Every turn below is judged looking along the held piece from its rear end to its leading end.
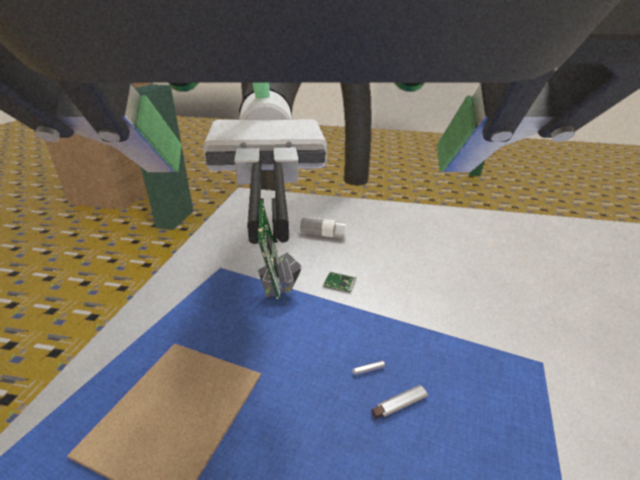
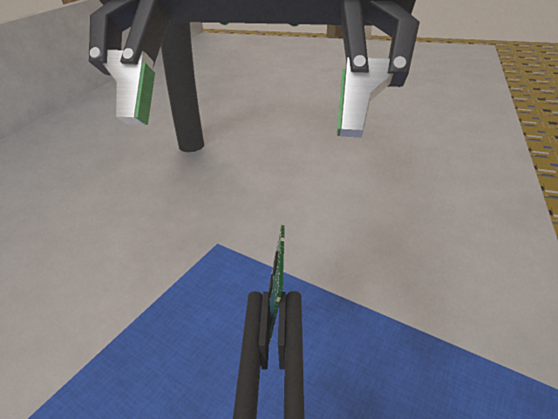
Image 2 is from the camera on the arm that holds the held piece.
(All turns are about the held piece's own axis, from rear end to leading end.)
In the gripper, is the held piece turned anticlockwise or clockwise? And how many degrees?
clockwise, 11.2°
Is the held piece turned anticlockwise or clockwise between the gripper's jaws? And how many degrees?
clockwise, 11.2°
